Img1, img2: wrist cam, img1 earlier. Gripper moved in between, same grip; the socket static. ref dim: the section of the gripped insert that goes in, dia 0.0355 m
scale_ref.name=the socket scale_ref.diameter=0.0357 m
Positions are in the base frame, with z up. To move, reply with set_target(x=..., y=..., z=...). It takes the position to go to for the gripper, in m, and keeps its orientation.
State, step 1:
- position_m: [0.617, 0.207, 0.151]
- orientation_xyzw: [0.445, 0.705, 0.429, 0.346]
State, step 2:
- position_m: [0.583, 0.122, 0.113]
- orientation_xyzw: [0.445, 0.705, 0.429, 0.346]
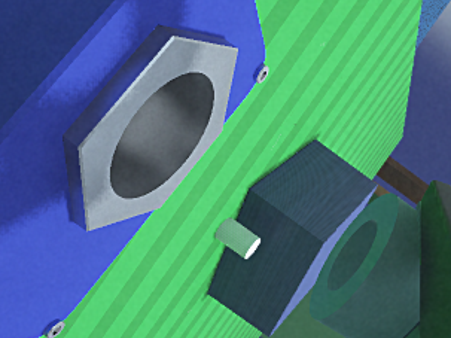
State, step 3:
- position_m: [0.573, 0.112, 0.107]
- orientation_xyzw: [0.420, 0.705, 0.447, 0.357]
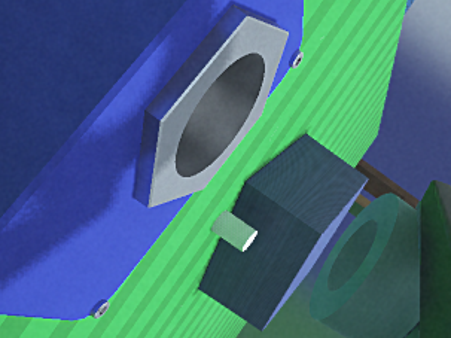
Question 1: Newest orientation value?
[0.420, 0.705, 0.447, 0.357]
